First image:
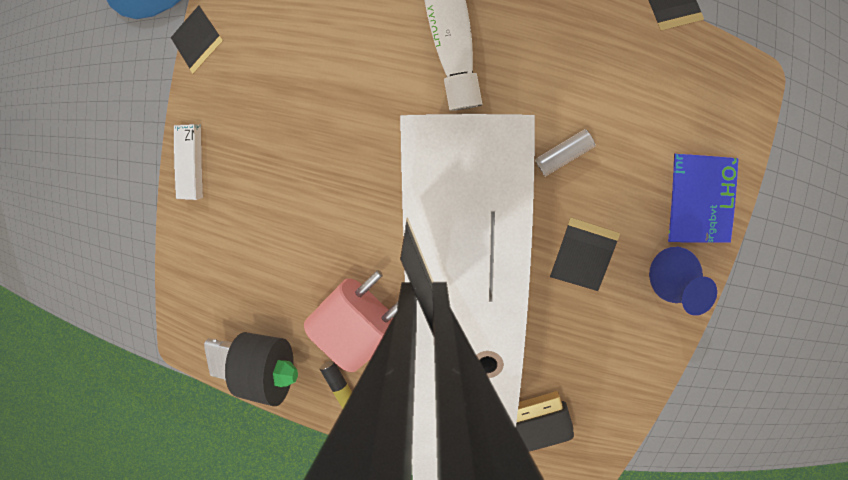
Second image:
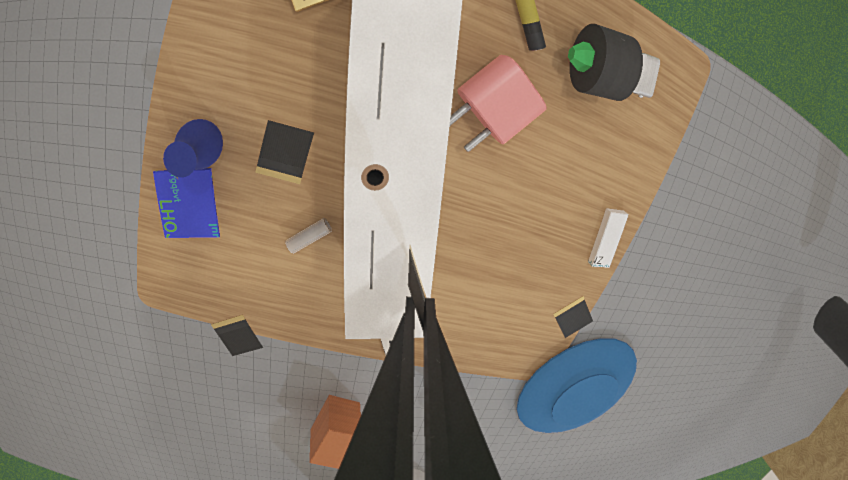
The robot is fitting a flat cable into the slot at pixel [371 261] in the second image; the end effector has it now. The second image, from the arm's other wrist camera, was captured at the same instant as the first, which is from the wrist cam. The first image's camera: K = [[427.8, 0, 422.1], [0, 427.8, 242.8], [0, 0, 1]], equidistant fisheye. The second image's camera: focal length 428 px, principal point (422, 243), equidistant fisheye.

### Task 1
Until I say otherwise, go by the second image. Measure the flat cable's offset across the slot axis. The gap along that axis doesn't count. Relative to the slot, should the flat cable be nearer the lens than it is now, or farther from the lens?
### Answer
Nearer
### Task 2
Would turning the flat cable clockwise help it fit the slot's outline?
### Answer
Yes.
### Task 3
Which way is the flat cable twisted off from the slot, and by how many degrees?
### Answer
Counterclockwise, 19°
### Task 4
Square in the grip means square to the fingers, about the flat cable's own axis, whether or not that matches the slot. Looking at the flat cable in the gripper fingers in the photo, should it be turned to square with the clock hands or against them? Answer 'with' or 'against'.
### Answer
with
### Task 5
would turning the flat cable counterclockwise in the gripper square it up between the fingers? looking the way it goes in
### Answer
no
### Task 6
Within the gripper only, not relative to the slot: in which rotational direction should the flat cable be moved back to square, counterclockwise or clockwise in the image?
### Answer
Clockwise
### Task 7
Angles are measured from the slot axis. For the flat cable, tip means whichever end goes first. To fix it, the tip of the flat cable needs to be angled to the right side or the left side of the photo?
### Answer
It needs to be angled to the left side.
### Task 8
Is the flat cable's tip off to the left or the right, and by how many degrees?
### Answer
The right, 8°
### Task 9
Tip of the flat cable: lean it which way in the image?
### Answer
Left
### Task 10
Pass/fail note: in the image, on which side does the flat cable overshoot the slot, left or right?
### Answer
Right
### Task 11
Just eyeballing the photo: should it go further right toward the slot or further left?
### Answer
It should go further left.
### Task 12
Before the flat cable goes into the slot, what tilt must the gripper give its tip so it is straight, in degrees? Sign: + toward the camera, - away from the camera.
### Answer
+5°
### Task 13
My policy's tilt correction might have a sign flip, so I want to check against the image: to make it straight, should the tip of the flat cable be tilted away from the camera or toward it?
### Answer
The tip should be tilted toward the camera.
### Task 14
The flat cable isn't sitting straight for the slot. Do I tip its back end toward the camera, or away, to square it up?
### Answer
Away
